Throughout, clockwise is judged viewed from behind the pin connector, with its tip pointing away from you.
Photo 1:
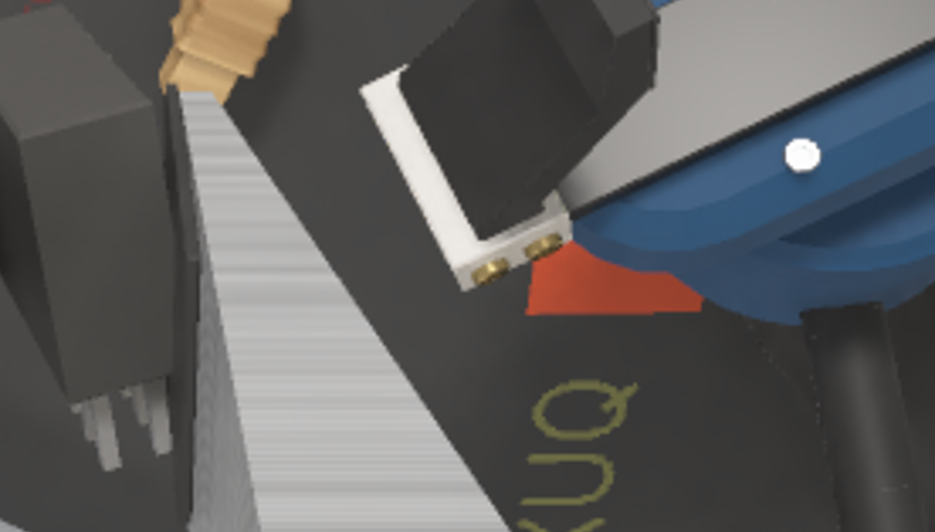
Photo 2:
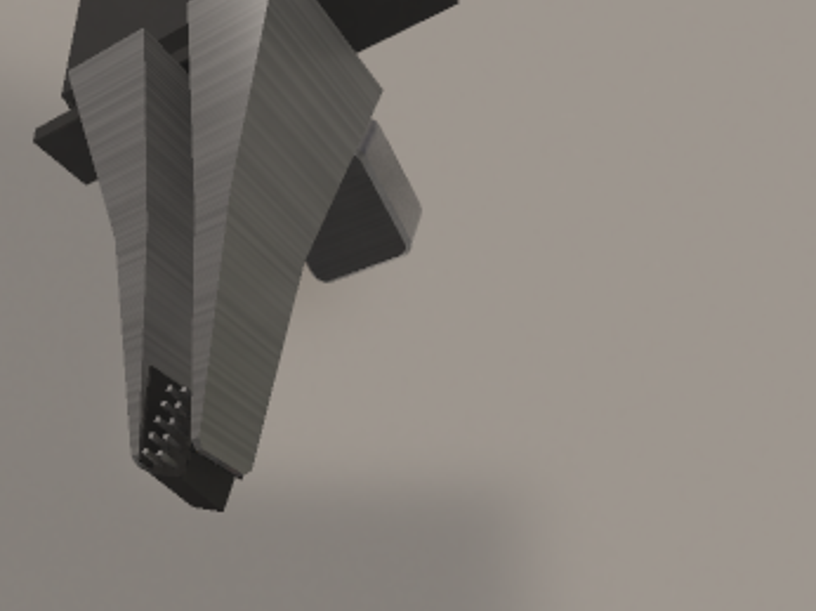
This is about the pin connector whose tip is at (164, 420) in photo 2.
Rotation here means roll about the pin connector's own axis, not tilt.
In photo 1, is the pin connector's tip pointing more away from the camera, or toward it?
away

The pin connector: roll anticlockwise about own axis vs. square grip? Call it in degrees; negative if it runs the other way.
16

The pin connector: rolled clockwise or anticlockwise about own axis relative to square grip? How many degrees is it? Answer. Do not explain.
16° anticlockwise
